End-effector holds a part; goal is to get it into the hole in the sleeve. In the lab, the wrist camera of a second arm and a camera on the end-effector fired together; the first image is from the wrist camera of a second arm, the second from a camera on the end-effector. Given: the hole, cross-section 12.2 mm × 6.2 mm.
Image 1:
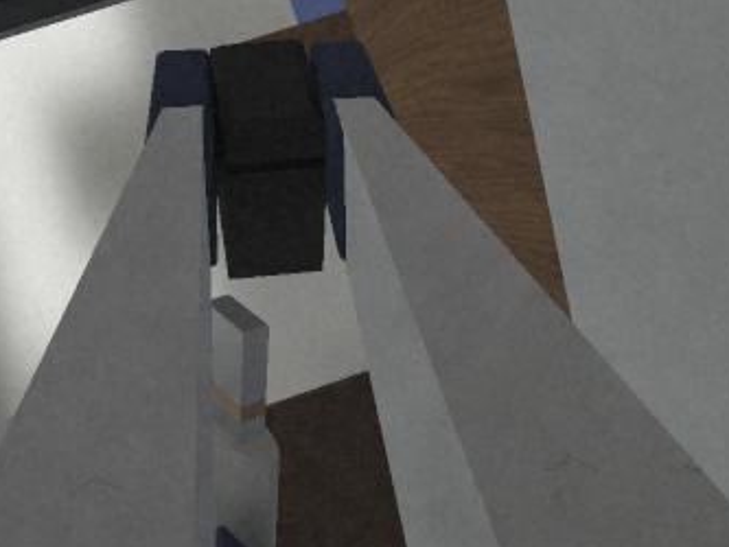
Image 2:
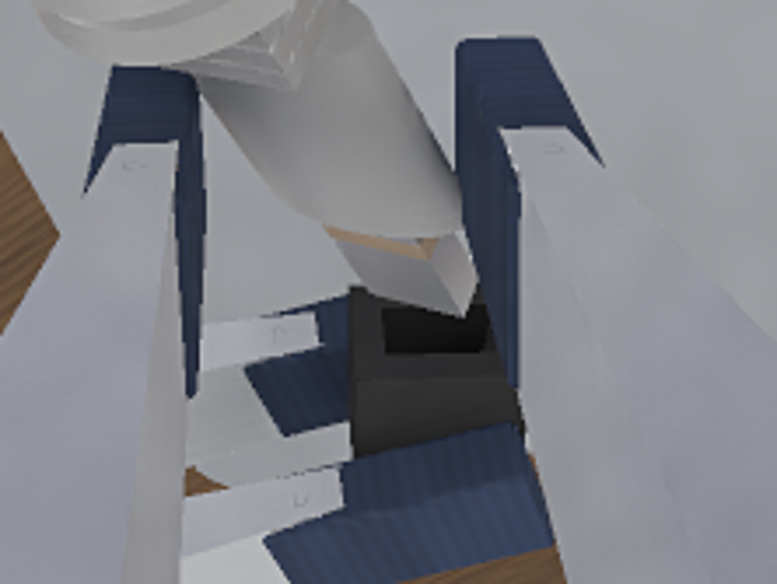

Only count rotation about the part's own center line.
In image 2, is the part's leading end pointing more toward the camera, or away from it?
away
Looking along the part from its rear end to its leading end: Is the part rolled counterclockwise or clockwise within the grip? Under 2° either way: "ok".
clockwise
